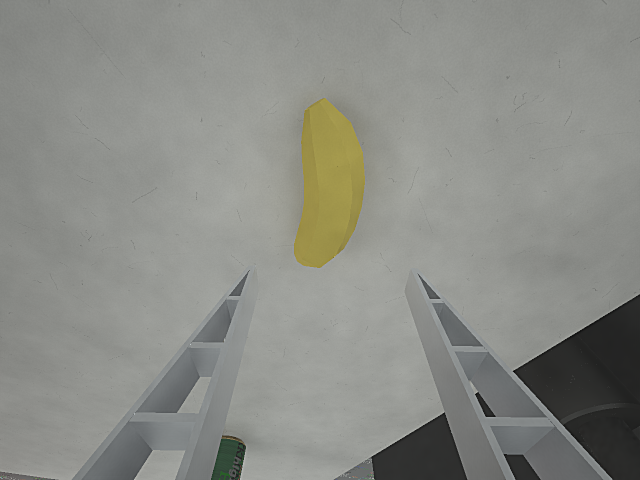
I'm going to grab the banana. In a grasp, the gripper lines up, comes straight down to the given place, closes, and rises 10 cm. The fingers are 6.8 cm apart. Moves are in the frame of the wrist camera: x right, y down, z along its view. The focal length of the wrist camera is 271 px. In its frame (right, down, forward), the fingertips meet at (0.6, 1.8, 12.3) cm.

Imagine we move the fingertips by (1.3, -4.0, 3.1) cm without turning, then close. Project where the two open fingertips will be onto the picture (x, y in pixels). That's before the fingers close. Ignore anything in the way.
(293, 198) and (413, 201)

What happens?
It's held firmly, and lifts cleanly.
